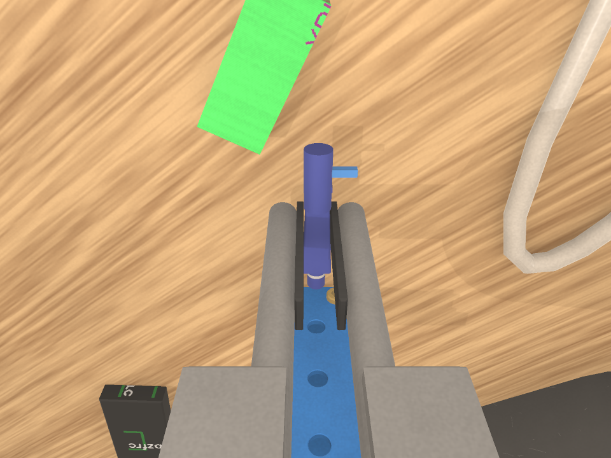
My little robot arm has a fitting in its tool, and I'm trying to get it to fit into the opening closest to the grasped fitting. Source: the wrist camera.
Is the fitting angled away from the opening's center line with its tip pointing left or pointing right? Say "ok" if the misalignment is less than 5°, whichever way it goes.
ok
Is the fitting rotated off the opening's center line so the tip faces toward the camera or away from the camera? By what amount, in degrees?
0°
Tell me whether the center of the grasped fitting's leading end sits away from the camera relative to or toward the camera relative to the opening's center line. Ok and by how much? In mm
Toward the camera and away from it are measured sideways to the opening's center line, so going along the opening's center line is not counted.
Away, 4.0 mm
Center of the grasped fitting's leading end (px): (316, 283)
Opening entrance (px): (316, 326)
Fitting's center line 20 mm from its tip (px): (317, 229)
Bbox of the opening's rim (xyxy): [307, 319, 325, 332]
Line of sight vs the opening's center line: 44°
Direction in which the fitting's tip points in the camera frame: [0.00, 0.82, 0.57]
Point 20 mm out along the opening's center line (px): (317, 277)
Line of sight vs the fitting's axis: 49°
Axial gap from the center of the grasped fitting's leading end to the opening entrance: 14.2 mm
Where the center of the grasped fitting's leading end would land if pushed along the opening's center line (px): (315, 317)
